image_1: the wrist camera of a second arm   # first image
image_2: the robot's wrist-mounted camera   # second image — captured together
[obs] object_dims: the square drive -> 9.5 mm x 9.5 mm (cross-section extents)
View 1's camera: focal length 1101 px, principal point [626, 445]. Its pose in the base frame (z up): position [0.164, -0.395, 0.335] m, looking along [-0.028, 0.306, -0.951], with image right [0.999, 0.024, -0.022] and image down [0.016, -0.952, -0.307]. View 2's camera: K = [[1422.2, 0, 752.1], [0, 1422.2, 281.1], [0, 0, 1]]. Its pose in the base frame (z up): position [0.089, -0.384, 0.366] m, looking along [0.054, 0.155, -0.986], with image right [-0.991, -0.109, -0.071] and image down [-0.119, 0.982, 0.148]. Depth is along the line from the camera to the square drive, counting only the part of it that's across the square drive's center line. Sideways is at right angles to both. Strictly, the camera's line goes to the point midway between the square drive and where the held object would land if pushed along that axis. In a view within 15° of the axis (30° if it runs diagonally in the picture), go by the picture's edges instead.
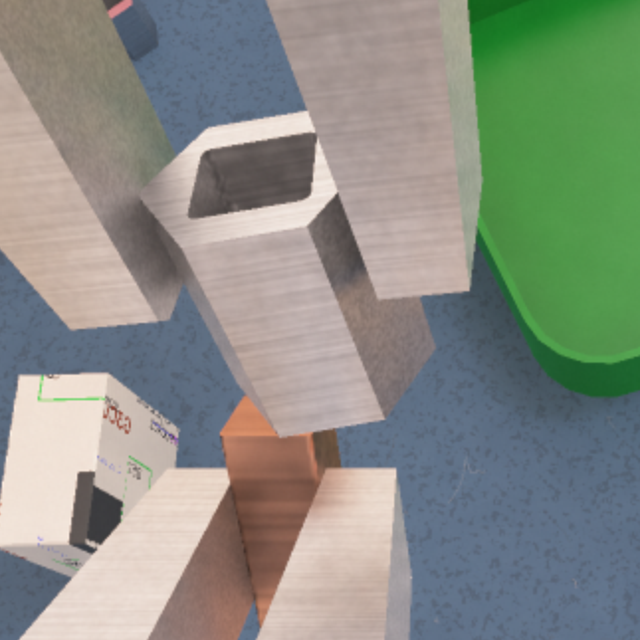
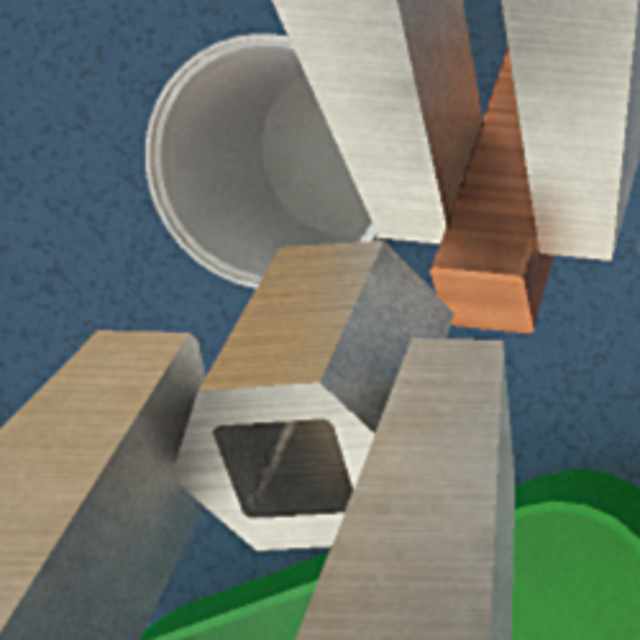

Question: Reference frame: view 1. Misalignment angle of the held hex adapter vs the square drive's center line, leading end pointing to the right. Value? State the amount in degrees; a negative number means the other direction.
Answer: 12
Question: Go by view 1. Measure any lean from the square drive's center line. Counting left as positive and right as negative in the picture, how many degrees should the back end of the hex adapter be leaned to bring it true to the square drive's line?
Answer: -12°
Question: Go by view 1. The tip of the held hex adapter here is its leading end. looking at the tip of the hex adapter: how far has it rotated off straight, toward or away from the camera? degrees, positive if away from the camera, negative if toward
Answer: +16°
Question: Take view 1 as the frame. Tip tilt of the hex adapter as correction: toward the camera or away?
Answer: As correction, the tip should be tilted 16° toward the camera.
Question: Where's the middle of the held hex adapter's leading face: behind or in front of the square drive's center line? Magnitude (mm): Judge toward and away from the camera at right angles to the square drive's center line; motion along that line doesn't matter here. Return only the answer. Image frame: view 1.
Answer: 9.6 mm in front
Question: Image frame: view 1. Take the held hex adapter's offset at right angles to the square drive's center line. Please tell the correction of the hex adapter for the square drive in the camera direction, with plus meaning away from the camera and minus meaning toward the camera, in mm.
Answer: +9.6 mm
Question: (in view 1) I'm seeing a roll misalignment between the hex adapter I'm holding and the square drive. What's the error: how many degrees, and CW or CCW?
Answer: 6° CCW
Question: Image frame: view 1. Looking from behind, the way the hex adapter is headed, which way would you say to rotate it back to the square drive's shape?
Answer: Clockwise.
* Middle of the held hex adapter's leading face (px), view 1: [337, 367]
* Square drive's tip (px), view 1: [277, 414]
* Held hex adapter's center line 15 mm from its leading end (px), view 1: [284, 243]
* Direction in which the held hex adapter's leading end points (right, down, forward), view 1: [0.11, 0.66, 0.75]
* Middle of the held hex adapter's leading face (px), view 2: [354, 318]
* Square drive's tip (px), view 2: [483, 301]
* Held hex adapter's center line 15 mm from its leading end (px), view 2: [311, 416]
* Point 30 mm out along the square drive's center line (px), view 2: [400, 566]
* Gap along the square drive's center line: 8.9 mm
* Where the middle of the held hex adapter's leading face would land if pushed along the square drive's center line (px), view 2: [381, 247]
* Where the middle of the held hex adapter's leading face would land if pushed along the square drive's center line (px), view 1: [348, 447]
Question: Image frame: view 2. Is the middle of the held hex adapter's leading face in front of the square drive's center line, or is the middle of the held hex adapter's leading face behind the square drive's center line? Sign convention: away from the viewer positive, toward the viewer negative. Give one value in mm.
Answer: -3.3
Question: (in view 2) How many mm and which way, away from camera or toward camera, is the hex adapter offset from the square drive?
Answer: 3.3 mm toward the camera.
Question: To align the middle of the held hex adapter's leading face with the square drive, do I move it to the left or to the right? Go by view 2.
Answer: Right
